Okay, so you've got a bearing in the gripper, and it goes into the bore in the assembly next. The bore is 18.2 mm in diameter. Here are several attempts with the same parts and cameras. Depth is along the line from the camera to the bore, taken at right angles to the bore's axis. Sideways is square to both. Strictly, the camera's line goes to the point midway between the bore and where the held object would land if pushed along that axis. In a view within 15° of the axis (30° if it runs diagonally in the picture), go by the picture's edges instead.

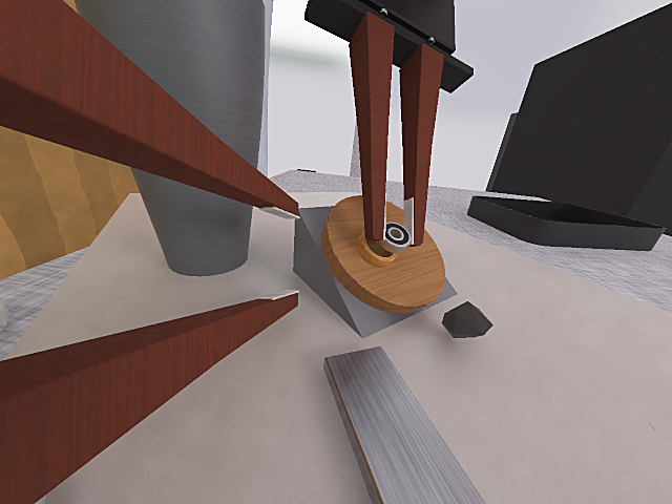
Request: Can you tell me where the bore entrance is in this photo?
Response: (380, 243)

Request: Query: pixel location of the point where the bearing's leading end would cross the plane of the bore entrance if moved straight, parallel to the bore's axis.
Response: (387, 245)

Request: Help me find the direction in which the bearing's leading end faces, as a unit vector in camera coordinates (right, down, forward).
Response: [-0.24, 0.59, 0.77]

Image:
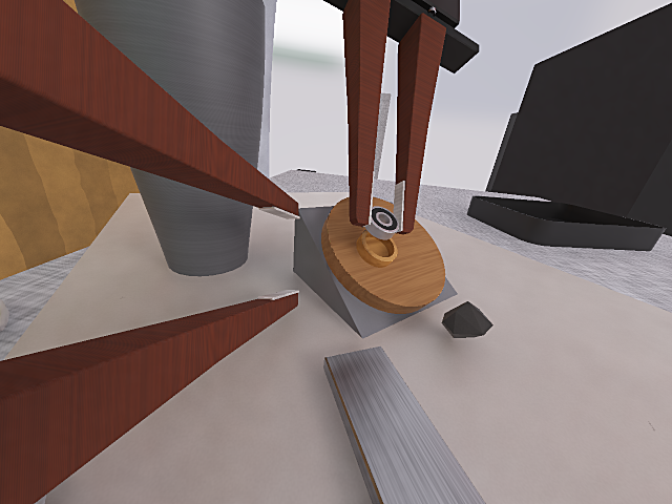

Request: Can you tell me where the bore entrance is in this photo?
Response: (380, 243)

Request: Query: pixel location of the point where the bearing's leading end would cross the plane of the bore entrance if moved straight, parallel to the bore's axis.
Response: (366, 240)

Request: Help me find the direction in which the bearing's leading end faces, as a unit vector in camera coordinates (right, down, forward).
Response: [-0.37, 0.57, 0.73]

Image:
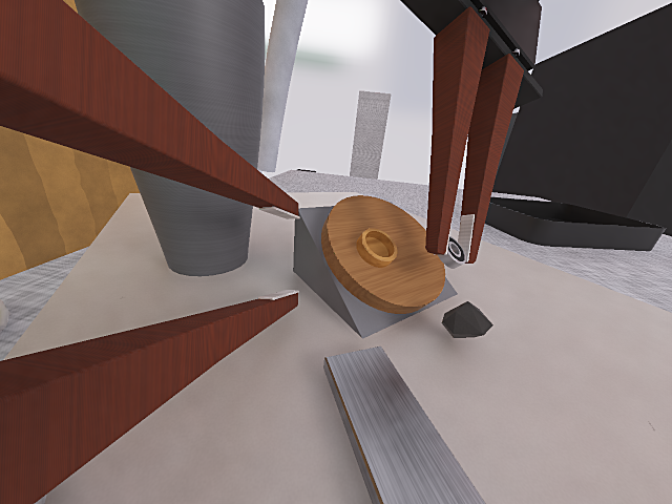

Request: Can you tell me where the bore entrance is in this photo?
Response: (380, 243)

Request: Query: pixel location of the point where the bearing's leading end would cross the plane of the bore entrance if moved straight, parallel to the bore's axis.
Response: (429, 267)

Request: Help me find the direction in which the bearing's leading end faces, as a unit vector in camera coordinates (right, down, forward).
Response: [-0.53, 0.48, 0.70]

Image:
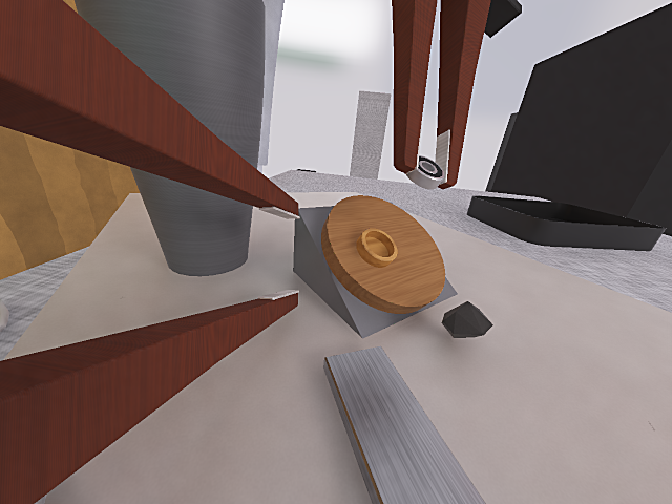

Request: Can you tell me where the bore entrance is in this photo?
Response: (380, 243)

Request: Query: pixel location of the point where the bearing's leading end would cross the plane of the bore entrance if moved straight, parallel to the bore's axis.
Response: (378, 229)

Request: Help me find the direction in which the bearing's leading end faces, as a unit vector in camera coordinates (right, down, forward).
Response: [-0.31, 0.58, 0.76]

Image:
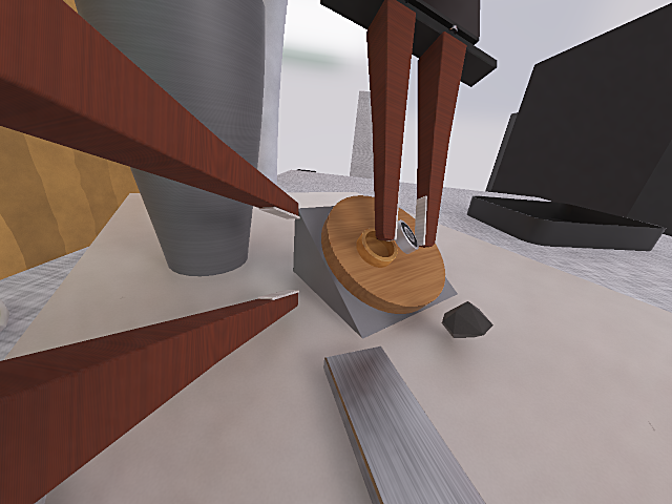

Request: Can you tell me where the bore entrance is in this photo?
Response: (380, 243)

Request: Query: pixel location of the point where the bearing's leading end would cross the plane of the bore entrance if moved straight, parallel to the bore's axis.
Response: (389, 251)

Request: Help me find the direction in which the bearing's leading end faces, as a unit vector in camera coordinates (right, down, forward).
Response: [-0.73, 0.48, 0.49]

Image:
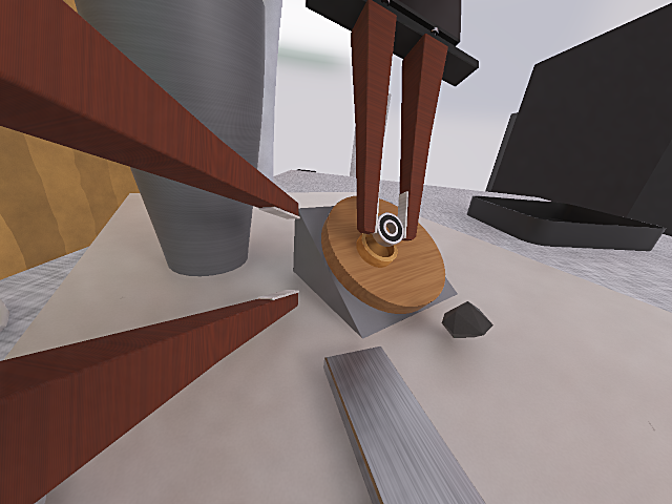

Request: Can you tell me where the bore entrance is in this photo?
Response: (380, 243)

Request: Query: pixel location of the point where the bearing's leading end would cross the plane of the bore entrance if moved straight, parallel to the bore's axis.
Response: (378, 238)

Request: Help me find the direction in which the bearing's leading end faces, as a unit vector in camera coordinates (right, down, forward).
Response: [-0.42, 0.24, 0.88]

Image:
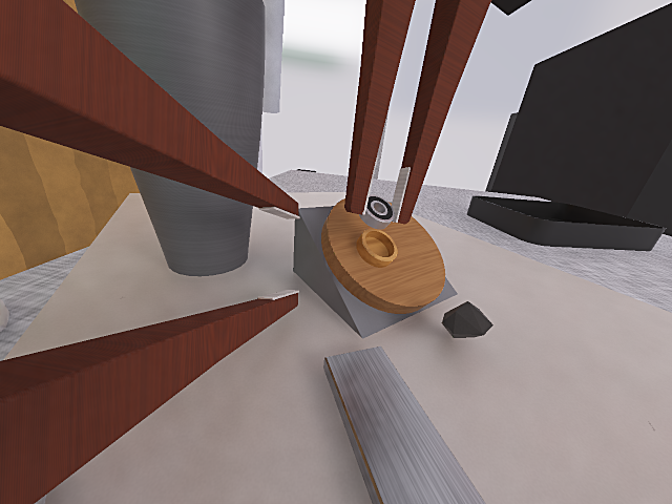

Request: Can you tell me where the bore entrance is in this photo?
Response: (380, 243)

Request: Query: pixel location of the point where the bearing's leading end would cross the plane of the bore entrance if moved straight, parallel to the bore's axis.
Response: (358, 235)

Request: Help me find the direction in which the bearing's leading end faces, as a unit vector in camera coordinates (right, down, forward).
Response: [-0.38, 0.54, 0.75]

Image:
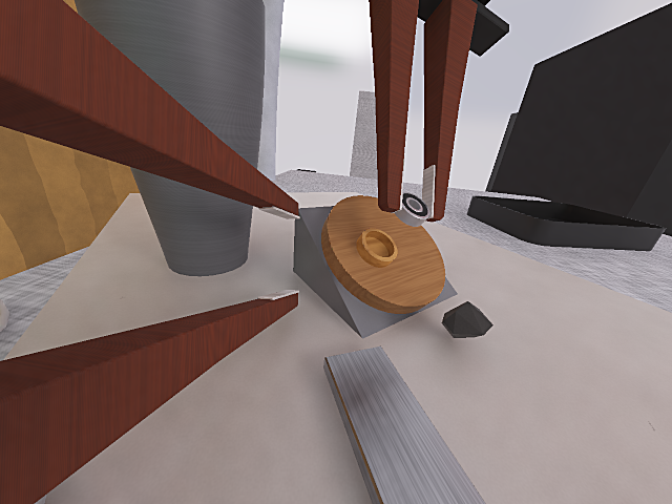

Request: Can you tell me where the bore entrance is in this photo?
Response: (380, 243)

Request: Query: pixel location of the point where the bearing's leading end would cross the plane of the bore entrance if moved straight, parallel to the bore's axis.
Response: (380, 243)

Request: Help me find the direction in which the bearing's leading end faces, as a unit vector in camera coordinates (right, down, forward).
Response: [-0.39, 0.57, 0.73]
